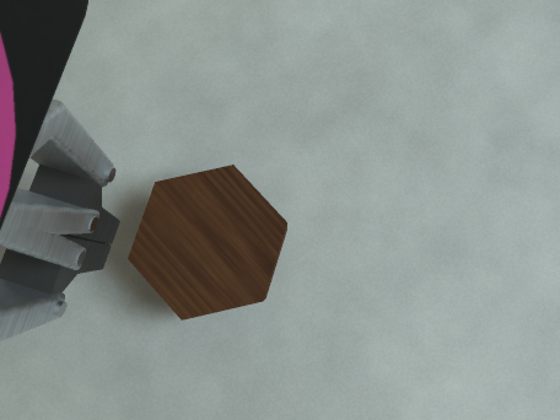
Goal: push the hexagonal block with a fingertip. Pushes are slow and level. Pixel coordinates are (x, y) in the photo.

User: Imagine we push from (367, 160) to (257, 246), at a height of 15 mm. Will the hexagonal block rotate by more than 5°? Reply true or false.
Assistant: true

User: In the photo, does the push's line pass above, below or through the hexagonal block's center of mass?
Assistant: Below it

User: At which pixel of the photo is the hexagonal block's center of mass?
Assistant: (213, 243)

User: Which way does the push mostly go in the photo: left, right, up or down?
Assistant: left
